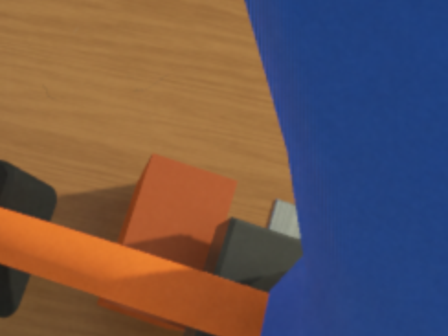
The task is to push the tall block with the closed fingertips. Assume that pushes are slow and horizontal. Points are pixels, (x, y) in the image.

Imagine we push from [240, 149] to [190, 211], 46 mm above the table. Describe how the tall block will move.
It slides along with almost no turn.
